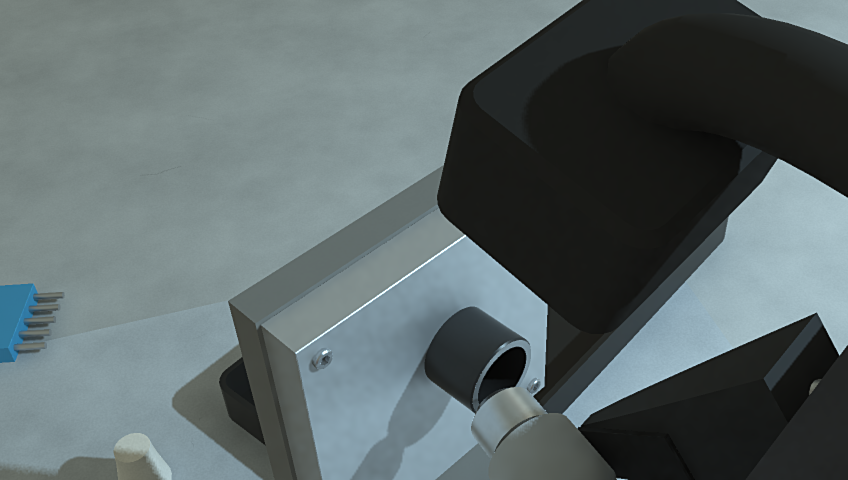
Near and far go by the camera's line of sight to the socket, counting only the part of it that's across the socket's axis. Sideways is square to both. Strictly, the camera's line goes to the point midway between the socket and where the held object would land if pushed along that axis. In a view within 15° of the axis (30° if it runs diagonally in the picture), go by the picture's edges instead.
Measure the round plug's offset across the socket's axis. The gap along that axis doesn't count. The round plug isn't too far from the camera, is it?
No, it isn't.
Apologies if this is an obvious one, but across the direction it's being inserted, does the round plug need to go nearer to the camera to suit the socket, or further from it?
further
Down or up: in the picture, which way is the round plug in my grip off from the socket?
down
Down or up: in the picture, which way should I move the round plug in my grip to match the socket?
up
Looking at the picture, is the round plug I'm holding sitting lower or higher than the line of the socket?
lower
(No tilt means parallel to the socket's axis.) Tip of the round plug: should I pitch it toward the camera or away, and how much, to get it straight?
Toward, 8.6°
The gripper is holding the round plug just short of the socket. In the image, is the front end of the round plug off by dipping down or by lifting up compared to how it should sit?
up
